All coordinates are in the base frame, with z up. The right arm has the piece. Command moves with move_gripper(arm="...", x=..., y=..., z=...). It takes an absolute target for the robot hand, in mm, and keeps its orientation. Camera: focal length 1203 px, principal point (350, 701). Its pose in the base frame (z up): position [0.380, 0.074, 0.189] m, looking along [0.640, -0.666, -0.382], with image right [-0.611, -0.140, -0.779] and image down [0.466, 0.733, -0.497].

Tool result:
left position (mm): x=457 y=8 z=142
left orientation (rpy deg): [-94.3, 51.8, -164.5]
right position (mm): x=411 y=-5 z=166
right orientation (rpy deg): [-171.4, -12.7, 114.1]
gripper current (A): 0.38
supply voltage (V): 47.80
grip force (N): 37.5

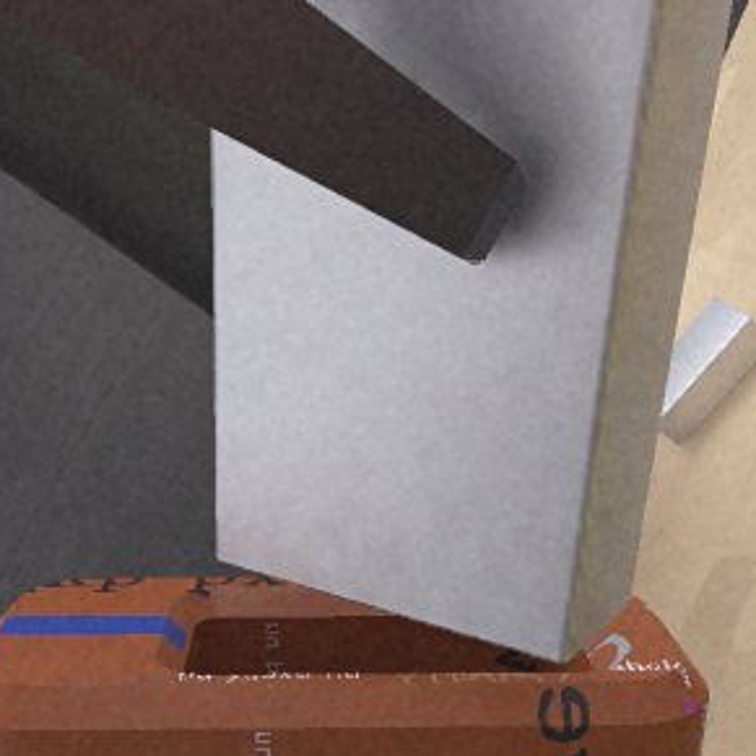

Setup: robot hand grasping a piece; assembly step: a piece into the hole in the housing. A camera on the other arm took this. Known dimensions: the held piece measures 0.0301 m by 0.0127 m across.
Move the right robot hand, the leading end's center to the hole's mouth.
move_gripper(arm="right", x=418, y=-7, z=164)
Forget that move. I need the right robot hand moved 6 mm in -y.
move_gripper(arm="right", x=411, y=-11, z=166)
